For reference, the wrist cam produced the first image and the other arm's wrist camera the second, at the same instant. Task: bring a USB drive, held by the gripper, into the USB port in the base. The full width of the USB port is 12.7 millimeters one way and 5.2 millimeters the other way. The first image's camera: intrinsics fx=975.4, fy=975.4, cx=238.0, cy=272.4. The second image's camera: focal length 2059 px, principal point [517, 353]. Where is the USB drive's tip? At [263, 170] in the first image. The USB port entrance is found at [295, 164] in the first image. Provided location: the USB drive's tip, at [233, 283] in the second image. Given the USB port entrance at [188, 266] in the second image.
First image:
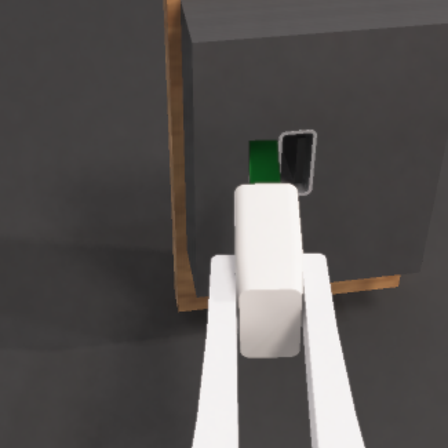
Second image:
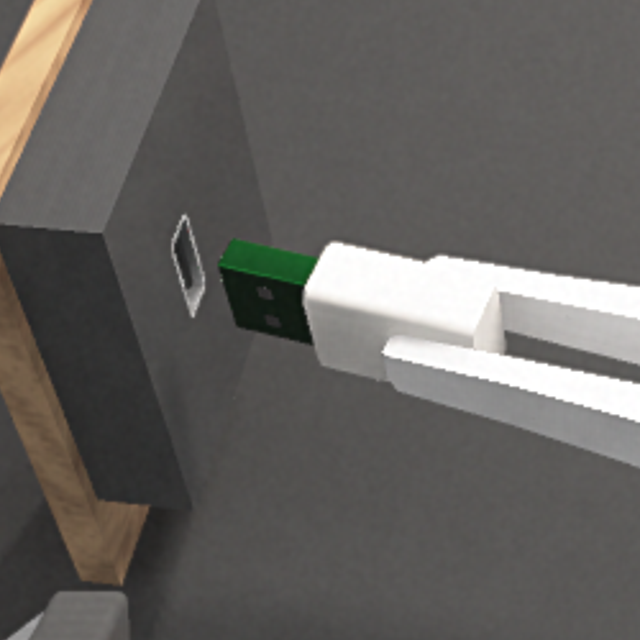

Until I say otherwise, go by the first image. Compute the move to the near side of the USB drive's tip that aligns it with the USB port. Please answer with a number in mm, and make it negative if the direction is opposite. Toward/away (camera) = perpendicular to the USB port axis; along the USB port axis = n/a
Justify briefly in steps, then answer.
The first image: tip at [263, 170], USB port at [295, 164]
The second image: tip at [233, 283], USB port at [188, 266]
Let g be the gap along the axis, d the offset away from the first image's camera, and s the offset to the right in the first image
s ≈ -5.3 mm
In the first image it looks -0.9 mm out along the axis: 0.64 g + 0.77 d + 0.02 s = -0.9
In the second image it looks 5.5 mm out along the axis: 0.95 g + 0.3 d + 0.13 s = 5.5
Solving: g = 9.3 mm, d = -8.7 mm
Answer: -8.7
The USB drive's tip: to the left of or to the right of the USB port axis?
left
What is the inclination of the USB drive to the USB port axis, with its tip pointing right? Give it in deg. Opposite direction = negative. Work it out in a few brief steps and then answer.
Tip at [263, 170]
30 mm back along its center line: [269, 308]
If it were straight, that would be at [306, 306]
The difference has a component of 34.8 px left
At about 7.45 px/mm, that's 34.8 / 7.45 = 4.7 mm
Its tail end leans asin(4.7 / 30) = 9° that way, so its tip points right
Answer: +9
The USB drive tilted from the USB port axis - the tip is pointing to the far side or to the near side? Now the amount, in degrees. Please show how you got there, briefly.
If it were straight, the USB drive would be seen about 40° from end-on
It's seen about 38° from end-on
Its tail end leans 40 - 38 = 2° to the near side, so its tip points to the far side
Answer: far side, 2°
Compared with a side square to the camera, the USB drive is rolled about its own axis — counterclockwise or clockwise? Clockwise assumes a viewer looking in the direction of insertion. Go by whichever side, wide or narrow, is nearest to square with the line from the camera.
clockwise
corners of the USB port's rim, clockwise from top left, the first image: [282, 135], [313, 132], [308, 192], [278, 195]
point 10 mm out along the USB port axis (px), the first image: [309, 202]
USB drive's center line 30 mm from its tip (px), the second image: [465, 337]
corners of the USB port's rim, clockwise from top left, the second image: [184, 216], [203, 283], [192, 314], [172, 247]
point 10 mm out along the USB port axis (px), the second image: [264, 273]
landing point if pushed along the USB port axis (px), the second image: [160, 276]
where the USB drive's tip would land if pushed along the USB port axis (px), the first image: [252, 135]
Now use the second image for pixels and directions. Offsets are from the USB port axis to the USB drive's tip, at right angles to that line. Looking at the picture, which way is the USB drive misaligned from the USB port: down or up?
Down
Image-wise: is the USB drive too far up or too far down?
Too far down
